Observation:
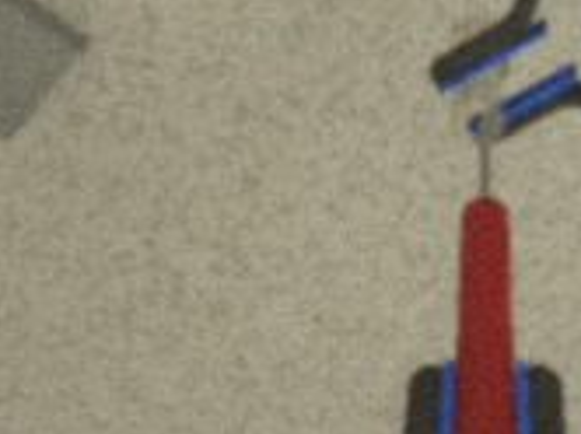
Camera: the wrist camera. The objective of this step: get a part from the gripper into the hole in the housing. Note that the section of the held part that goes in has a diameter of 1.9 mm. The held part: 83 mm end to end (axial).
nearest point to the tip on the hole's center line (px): [476, 129]
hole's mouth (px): [476, 124]
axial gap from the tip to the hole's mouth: 1 mm
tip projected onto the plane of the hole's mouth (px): [485, 107]
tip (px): [485, 112]
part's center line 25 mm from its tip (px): [485, 193]
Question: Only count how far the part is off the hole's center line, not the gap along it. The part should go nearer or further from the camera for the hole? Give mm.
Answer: Further, 4 mm.
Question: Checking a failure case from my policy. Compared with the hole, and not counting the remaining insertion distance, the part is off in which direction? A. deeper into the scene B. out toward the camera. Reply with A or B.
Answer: B
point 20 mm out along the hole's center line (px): [476, 188]
